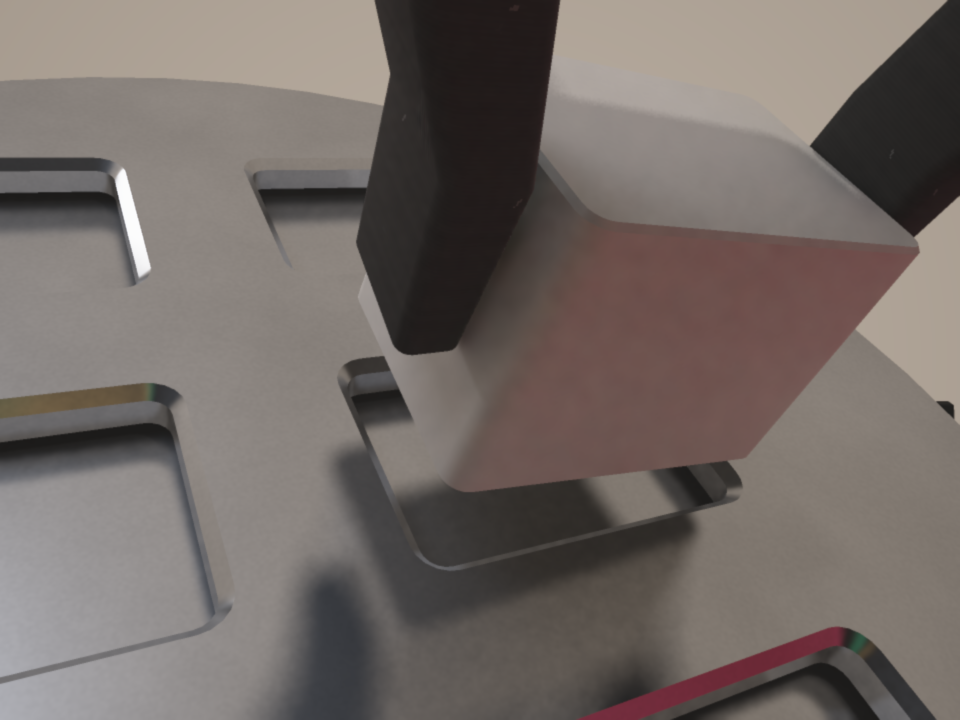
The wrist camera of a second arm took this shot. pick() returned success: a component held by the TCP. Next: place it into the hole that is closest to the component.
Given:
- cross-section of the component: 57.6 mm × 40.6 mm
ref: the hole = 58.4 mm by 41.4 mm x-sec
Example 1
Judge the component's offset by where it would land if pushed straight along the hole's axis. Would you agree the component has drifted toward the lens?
Yes
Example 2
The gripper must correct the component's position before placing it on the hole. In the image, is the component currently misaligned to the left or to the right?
To the left
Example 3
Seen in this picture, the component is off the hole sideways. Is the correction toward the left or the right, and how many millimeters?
Toward the right, 1 mm
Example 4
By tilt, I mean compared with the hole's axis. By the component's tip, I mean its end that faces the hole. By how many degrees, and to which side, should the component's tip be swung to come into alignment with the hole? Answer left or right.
7 degrees, right
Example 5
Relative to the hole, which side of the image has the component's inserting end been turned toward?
Left
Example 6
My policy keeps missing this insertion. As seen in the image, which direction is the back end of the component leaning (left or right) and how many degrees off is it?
Right, 7 degrees
